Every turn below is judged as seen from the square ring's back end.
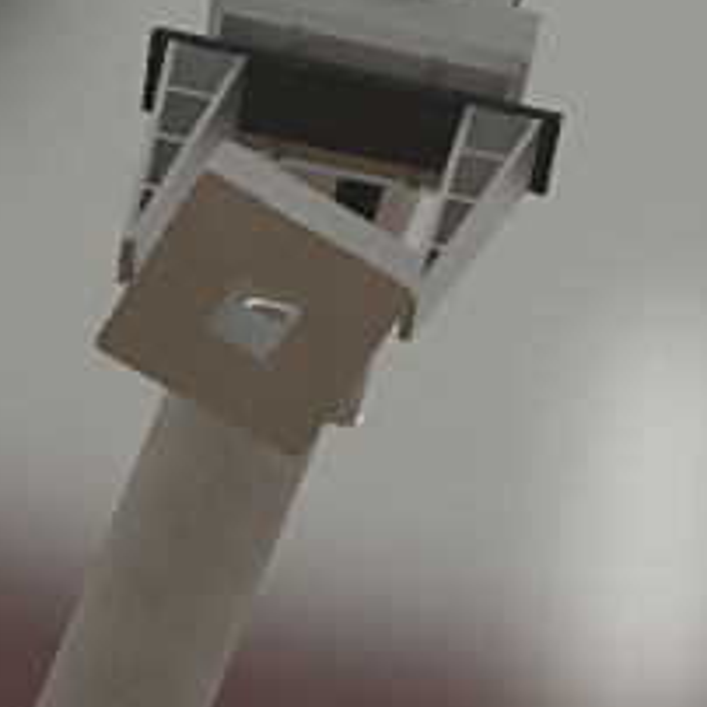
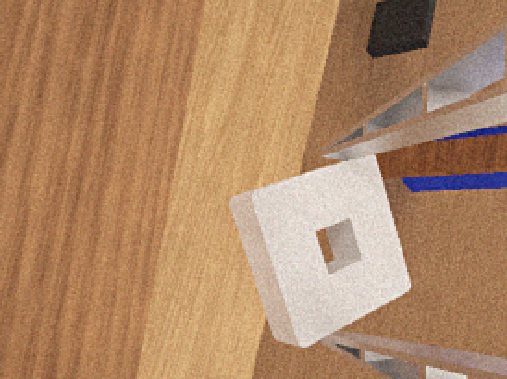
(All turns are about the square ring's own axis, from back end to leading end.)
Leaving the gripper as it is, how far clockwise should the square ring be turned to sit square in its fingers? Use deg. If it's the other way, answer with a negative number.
+21
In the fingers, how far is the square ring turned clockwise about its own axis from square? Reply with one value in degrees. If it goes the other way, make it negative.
-21
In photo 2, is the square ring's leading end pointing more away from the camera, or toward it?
Away
